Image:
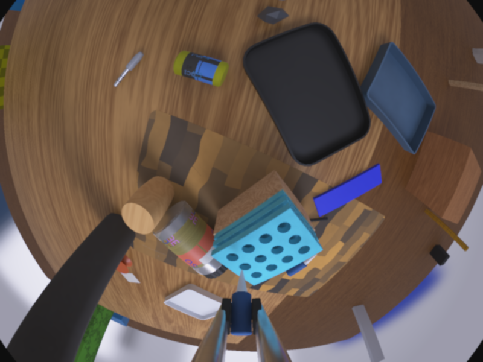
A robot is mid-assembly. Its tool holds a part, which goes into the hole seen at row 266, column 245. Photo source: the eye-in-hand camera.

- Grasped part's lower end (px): (241, 270)
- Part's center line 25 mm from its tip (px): (241, 293)
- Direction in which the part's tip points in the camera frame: [0.01, -0.53, 0.85]
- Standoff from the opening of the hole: 14 mm
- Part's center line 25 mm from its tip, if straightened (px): (241, 292)
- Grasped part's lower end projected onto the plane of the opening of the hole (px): (242, 259)

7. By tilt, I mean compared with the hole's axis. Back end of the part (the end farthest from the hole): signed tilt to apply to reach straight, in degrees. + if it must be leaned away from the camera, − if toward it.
-8°

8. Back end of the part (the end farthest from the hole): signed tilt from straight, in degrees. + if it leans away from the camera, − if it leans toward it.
8°

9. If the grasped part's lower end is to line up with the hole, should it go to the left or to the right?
Right

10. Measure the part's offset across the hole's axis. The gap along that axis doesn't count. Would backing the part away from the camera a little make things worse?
No
